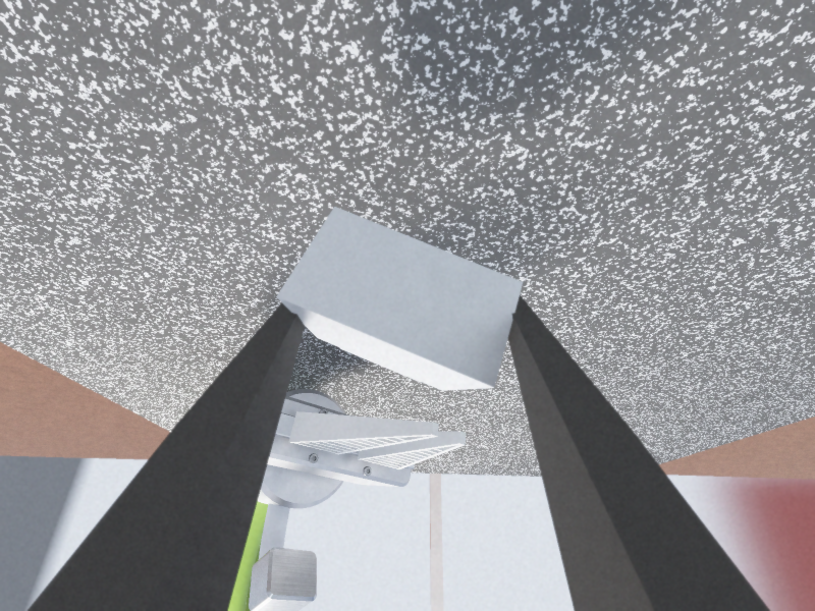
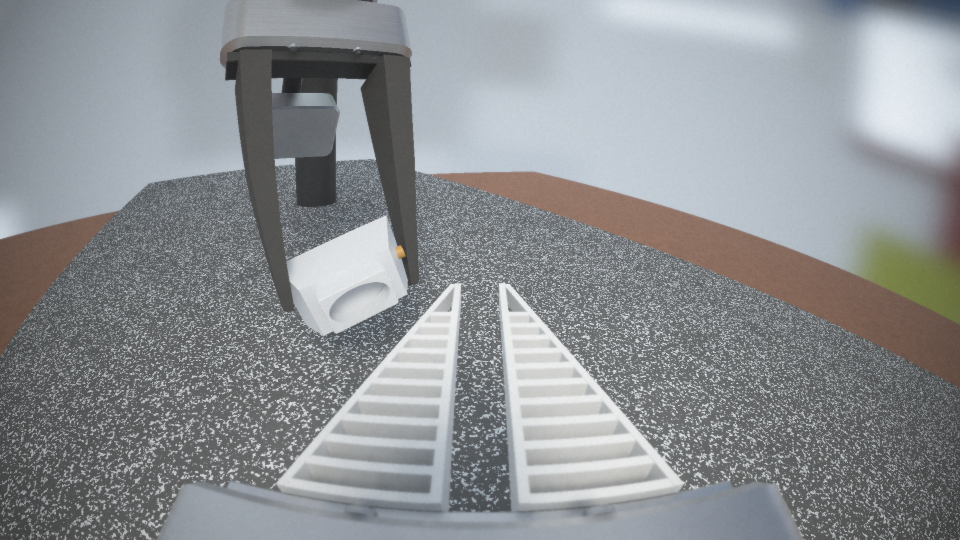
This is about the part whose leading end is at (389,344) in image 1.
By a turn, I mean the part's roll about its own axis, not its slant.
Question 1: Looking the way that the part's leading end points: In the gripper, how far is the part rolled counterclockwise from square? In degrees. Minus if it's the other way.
-19.8
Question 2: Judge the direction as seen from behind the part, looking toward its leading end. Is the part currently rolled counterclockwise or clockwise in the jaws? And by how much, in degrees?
Clockwise, 19.8°
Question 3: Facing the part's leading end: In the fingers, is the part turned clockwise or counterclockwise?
Counterclockwise
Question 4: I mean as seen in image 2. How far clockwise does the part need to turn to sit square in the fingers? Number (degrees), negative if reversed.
19.8
